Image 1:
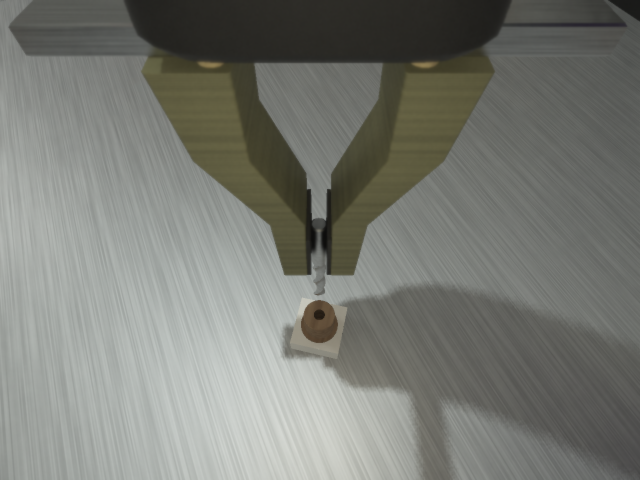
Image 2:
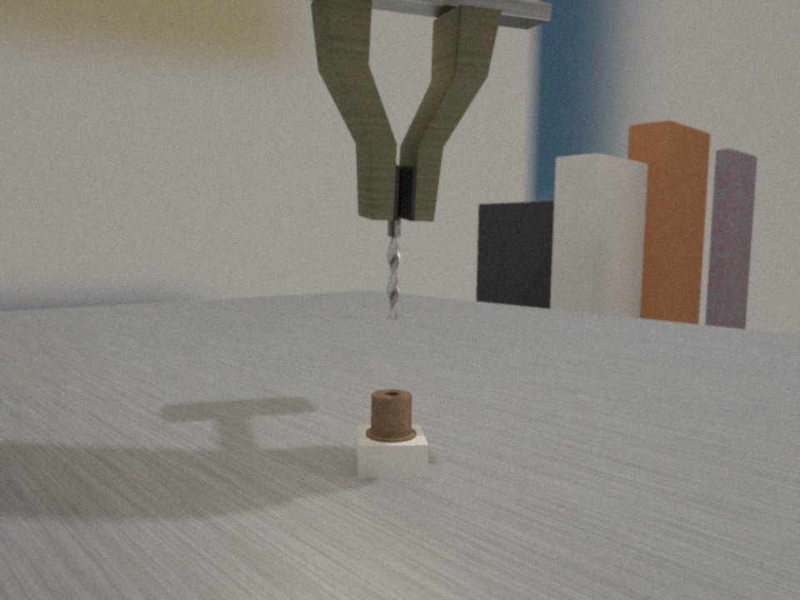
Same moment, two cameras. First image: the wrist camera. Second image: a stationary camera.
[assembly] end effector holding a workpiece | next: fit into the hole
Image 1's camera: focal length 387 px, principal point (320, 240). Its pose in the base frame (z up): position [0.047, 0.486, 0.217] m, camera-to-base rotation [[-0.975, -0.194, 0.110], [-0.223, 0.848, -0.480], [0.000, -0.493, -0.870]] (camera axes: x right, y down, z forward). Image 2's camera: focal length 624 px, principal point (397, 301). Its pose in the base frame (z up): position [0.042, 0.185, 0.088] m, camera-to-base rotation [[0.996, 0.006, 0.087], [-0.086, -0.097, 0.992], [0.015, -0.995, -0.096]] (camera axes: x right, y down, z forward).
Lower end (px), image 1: (319, 292)
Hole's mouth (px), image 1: (319, 314)
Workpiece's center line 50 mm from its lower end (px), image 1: (318, 235)
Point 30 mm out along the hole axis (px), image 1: (319, 292)
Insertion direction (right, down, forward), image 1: [0.00, 0.49, 0.87]
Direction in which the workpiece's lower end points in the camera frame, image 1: [0.00, 0.49, 0.87]
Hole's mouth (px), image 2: (391, 393)
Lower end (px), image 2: (392, 319)
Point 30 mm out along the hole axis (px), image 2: (392, 317)
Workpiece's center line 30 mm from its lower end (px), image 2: (393, 241)
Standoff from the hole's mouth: 29 mm
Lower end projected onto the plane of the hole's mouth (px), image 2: (391, 393)
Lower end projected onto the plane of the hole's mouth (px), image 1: (319, 314)

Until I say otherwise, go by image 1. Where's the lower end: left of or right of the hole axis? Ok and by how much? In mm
0 mm

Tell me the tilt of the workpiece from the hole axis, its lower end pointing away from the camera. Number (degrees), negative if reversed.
0

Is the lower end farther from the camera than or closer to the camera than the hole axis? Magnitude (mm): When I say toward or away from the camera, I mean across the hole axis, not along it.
0 mm
